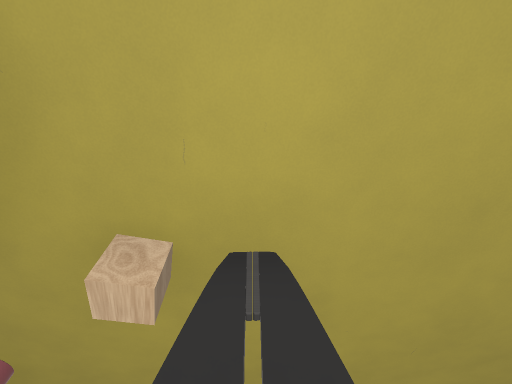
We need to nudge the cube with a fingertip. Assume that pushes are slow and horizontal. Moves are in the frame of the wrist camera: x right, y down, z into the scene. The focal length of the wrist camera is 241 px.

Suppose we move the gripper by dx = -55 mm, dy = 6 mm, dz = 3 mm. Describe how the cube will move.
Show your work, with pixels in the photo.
The push goes from (252, 254) to (130, 267).
In the photo, it goes mostly left.
The center of mass is at (135, 278).
The push's line passes above the center of mass.
Pushing left, above the center of mass, turns it counterclockwise.
Answer: It slides, and turns counterclockwise by about 65° (seen from above).
